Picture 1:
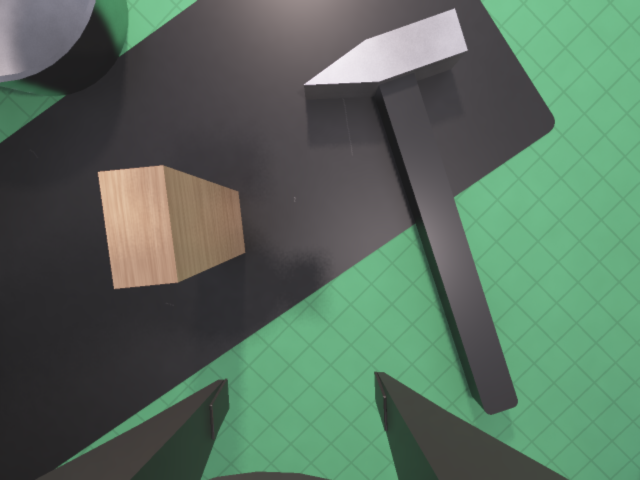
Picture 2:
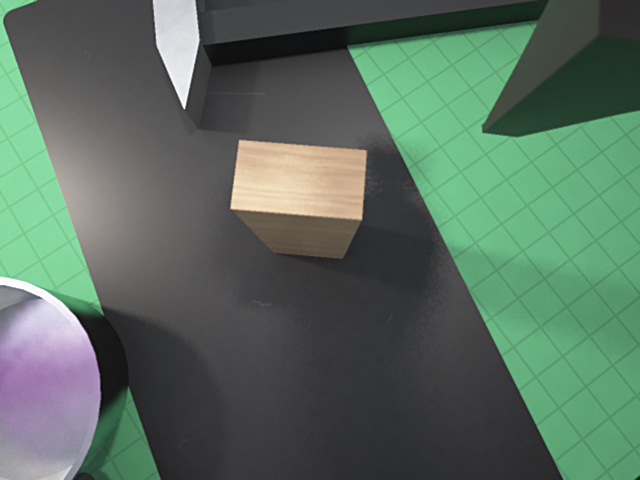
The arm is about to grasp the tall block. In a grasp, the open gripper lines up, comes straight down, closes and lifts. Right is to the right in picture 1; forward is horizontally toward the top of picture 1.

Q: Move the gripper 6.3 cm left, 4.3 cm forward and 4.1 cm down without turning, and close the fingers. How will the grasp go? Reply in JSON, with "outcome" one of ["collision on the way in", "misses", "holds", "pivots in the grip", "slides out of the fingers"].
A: {"outcome": "holds"}
